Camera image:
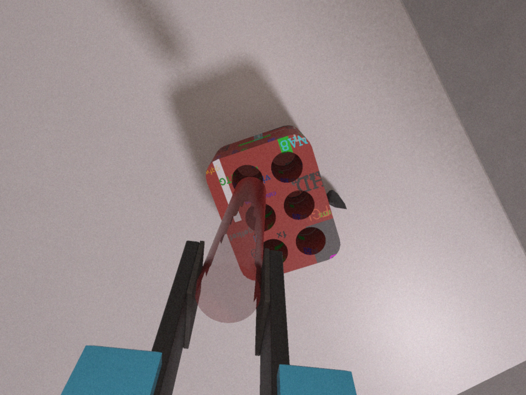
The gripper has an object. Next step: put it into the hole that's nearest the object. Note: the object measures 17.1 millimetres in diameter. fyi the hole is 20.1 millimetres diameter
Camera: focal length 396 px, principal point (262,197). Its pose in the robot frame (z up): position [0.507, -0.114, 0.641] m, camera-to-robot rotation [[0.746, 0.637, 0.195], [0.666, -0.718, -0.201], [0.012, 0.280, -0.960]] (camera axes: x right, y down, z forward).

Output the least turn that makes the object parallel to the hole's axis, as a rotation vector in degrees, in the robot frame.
[1, 3, 0]

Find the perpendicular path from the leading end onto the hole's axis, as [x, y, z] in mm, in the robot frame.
[-0.7, -3.4, 0.0]

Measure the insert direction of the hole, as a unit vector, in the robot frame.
[0.00, 0.00, -1.00]

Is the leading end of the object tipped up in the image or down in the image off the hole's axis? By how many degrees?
3 degrees down

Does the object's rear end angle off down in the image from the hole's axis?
no

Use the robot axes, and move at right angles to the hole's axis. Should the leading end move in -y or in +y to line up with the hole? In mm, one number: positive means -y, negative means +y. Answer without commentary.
3

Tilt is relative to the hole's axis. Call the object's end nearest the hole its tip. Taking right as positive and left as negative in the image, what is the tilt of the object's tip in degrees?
2°

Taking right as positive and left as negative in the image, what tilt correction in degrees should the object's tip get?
-2°

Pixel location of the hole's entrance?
(247,180)

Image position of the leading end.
(250,191)

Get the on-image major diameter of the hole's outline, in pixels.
32

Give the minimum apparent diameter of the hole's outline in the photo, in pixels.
30

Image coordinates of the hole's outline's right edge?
(263,180)

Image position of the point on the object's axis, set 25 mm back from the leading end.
(248,203)

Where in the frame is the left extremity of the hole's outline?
(231,180)

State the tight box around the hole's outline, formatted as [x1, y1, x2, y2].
[231, 164, 263, 195]

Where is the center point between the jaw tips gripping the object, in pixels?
(231,270)

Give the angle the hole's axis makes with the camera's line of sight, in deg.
14

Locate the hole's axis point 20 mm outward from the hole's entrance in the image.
(246,188)

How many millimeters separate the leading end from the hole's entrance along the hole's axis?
Can't tell exactly when looking along the axis: probably 21 to 47 mm. A look from the side would help.

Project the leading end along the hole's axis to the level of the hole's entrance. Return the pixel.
(251,177)
